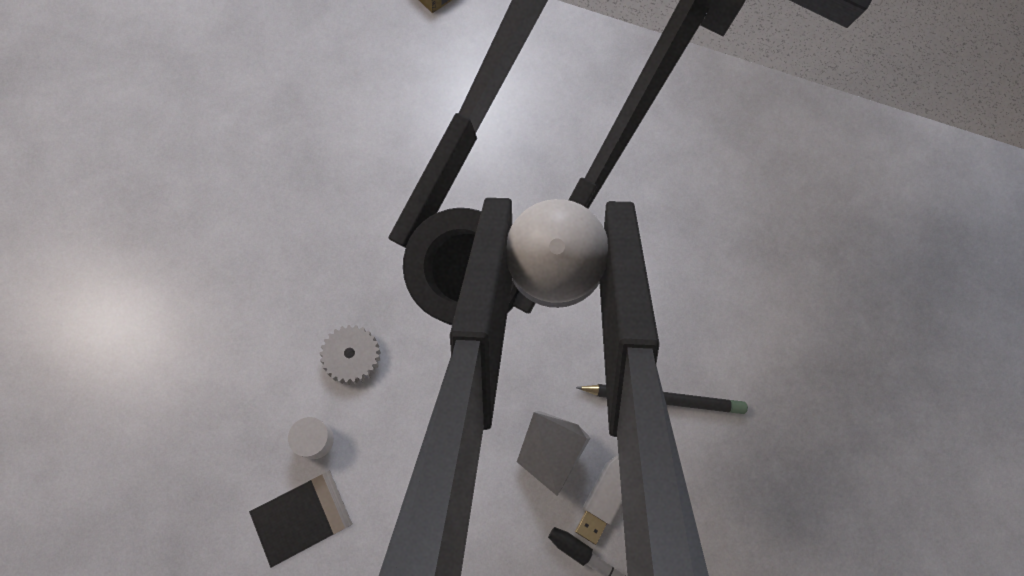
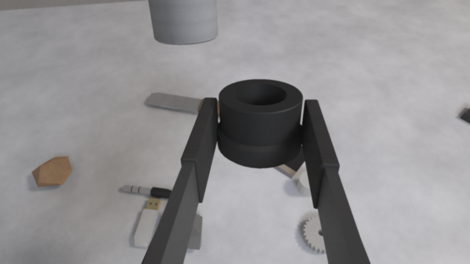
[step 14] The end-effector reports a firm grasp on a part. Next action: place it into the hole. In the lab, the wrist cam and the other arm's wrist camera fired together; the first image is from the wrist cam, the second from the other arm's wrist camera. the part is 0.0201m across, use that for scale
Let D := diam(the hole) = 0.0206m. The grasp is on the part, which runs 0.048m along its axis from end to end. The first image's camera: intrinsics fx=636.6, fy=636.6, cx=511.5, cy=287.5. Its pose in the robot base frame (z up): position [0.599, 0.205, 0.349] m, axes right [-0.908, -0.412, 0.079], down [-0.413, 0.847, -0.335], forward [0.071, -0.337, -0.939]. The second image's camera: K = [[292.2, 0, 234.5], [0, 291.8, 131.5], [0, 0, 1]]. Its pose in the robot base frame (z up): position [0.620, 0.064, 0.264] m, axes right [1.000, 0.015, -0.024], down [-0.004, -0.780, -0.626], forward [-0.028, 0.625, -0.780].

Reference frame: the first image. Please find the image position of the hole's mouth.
(460,265)
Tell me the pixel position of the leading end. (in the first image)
(556,264)
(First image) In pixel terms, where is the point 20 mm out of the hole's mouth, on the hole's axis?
(448,260)
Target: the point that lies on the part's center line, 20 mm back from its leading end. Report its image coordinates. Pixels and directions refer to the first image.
(556,258)
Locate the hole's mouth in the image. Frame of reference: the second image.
(260,93)
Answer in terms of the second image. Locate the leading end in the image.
(186,37)
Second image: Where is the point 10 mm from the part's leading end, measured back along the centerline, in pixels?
(183,3)
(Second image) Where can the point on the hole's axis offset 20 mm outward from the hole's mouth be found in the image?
(262,41)
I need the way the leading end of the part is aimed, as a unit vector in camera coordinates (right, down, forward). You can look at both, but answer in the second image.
[0.02, 0.85, 0.52]
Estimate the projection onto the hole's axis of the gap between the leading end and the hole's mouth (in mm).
24.1
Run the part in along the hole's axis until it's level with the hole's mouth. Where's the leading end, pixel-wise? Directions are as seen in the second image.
(193,105)
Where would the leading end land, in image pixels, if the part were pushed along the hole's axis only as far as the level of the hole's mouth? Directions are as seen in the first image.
(556,270)
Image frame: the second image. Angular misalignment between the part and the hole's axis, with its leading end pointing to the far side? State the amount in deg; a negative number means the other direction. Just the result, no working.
0
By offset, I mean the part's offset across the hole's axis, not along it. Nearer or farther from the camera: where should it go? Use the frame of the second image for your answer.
farther
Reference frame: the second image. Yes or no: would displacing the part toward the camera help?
No
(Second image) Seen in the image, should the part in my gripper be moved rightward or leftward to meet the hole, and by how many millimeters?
Rightward, 25.2 mm
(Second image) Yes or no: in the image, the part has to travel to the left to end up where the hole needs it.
No
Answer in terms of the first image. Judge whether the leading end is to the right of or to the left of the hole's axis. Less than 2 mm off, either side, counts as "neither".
right
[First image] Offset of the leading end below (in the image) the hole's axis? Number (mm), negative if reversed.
1.3
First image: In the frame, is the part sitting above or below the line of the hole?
Below
